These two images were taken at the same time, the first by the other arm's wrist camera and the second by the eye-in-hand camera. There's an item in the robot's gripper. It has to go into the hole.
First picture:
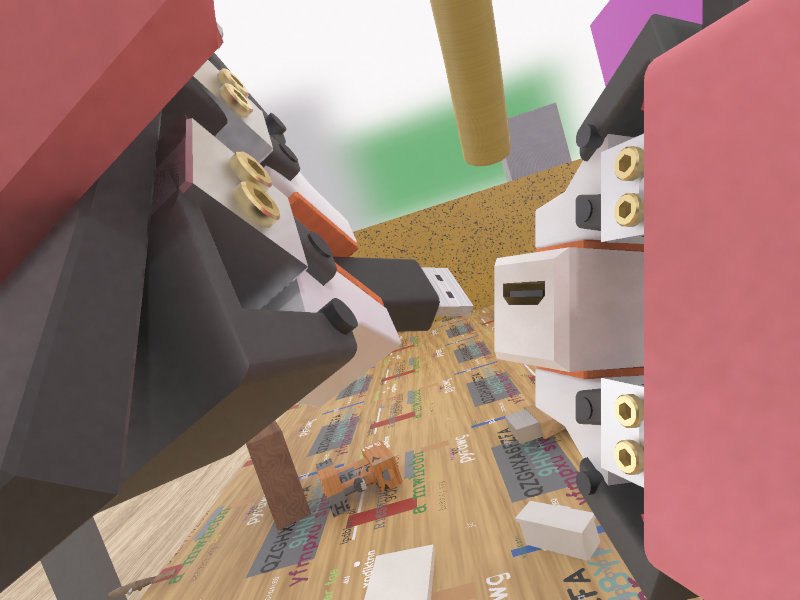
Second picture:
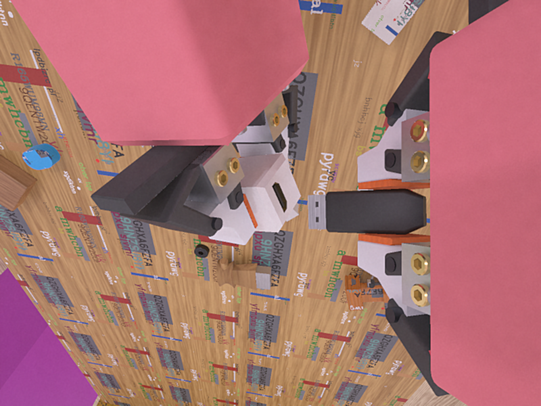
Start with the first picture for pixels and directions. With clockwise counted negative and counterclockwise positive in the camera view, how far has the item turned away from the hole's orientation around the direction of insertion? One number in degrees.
-39°

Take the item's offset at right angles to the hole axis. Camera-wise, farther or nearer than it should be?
Farther
